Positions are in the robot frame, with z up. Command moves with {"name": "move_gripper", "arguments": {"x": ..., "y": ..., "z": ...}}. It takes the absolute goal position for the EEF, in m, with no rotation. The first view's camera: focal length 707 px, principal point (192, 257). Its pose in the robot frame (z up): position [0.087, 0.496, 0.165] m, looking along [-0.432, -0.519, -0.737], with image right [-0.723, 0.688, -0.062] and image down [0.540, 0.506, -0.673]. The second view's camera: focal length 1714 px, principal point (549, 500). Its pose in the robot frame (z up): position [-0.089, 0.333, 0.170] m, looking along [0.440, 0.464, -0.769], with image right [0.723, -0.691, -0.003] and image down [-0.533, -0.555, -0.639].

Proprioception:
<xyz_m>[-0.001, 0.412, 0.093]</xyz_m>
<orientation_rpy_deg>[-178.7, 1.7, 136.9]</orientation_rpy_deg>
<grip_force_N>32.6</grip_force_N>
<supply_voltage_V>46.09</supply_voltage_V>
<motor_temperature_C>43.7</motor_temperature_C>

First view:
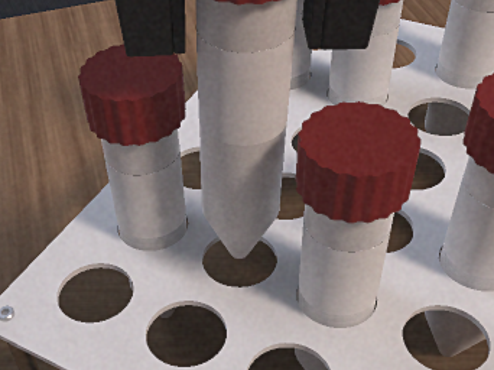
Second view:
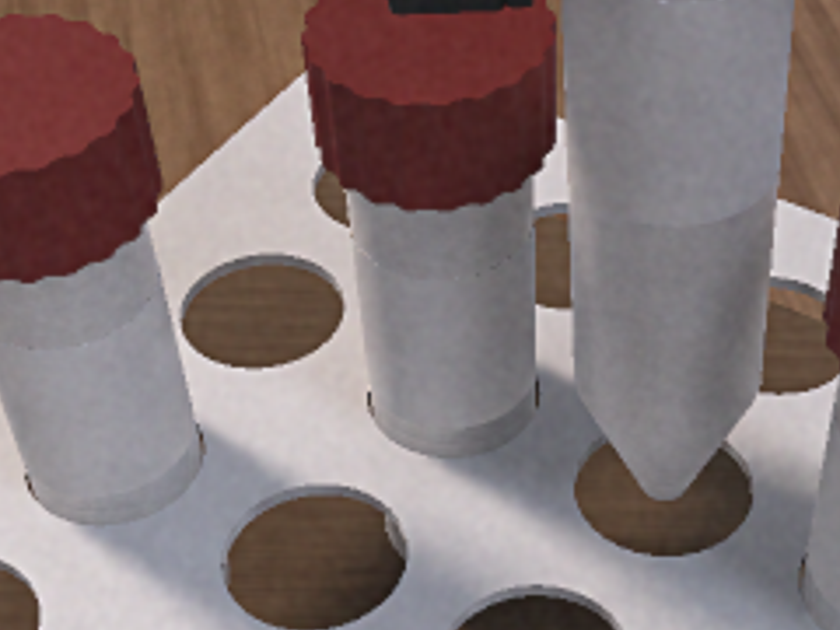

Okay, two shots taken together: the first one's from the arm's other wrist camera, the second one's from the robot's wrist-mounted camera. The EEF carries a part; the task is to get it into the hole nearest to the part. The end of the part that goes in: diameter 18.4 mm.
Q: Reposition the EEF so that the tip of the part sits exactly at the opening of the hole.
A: {"name": "move_gripper", "arguments": {"x": 0.000, "y": 0.413, "z": 0.092}}

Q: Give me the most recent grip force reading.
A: 32.6 N

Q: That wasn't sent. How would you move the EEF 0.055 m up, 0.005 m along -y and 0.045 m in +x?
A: {"name": "move_gripper", "arguments": {"x": 0.044, "y": 0.407, "z": 0.148}}
